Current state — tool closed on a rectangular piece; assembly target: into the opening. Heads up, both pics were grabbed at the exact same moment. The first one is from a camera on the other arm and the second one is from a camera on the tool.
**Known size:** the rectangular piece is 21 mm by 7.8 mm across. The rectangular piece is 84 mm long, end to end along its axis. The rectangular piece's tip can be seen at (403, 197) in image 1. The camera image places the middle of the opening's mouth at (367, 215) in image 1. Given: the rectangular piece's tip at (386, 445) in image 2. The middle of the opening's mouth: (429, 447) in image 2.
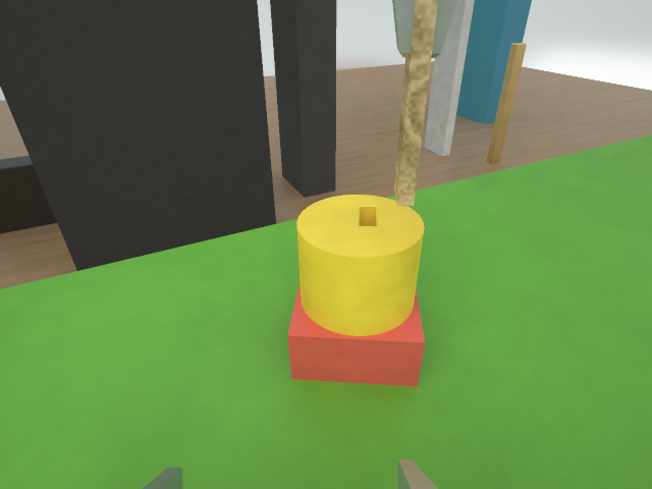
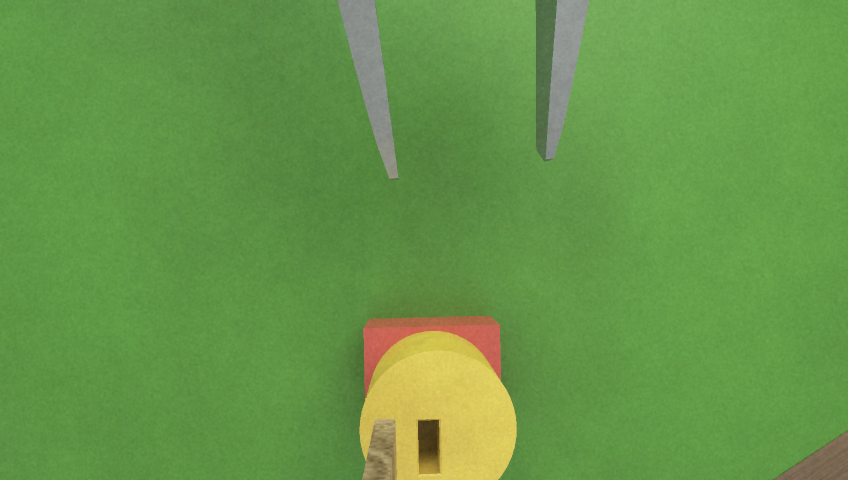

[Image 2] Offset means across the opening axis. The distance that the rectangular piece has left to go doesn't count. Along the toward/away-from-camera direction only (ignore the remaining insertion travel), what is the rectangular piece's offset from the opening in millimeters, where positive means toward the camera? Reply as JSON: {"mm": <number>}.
{"mm": 6.4}

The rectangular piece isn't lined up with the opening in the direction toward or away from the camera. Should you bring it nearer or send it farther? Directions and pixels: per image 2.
Farther

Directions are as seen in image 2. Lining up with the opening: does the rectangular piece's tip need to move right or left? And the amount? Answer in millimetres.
right, 17.0 mm

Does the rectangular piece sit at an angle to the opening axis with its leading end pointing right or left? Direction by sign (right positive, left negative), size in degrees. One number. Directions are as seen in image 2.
0
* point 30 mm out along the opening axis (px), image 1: (370, 160)
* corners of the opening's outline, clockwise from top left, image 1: (359, 205), (375, 205), (376, 225), (359, 225)
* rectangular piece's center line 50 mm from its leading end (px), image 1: (414, 90)
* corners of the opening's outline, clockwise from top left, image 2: (417, 421), (439, 420), (440, 474), (419, 475)
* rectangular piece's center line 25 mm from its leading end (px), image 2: (382, 475)
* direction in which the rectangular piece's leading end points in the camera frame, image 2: [-0.02, 0.01, 1.00]
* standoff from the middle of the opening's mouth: 14.4 mm
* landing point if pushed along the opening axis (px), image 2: (387, 431)
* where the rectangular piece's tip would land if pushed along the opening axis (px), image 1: (400, 222)
